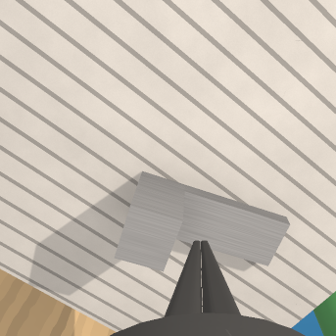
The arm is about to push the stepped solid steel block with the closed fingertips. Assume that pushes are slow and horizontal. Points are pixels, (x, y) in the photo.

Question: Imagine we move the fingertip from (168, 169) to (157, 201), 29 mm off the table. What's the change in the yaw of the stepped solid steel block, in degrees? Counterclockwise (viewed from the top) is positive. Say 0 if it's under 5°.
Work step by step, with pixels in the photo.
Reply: In the photo, it goes mostly down.
The center of mass is at (180, 221).
The push's line passes left of the center of mass.
Pushing down, left of the center of mass, turns it counterclockwise.
Answer: 16
